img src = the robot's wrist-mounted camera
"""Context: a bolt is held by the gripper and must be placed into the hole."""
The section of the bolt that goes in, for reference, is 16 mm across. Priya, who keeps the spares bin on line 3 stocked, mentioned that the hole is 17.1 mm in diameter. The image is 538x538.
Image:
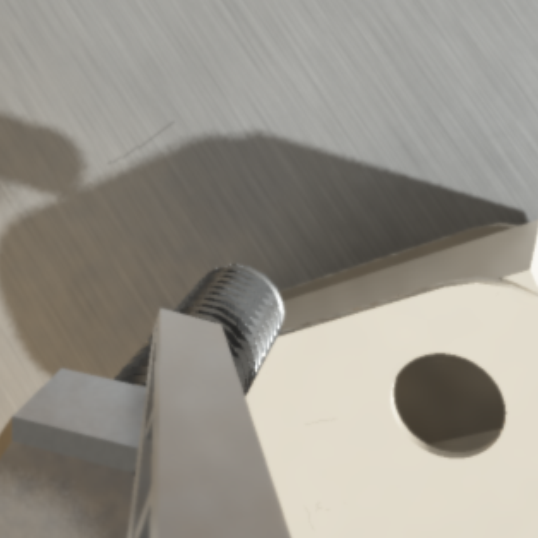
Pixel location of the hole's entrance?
(446, 406)

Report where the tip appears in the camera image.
(239, 307)

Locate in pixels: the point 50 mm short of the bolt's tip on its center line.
(128, 466)

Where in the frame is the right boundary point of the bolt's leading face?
(281, 312)

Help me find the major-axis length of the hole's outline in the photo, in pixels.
119 px

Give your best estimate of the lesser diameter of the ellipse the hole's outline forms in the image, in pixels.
100 px

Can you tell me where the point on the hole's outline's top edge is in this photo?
(450, 354)

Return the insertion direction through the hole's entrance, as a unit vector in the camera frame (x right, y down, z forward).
[0.43, -0.16, 0.89]

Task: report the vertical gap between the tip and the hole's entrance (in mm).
1.0 mm

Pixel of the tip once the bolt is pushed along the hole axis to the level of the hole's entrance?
(241, 305)

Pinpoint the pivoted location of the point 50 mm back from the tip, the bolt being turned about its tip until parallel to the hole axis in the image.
(85, 437)

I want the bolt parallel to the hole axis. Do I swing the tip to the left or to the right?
right

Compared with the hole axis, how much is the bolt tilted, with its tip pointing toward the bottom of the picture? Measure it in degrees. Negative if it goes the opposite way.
-3

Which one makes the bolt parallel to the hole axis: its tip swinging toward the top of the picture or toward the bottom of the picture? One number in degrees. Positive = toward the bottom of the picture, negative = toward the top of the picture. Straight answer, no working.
3

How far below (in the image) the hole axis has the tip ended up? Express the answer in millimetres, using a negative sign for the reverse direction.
-11.1

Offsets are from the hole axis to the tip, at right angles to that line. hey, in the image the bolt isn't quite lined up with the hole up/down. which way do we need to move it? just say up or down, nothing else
down

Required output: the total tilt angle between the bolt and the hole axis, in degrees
7°
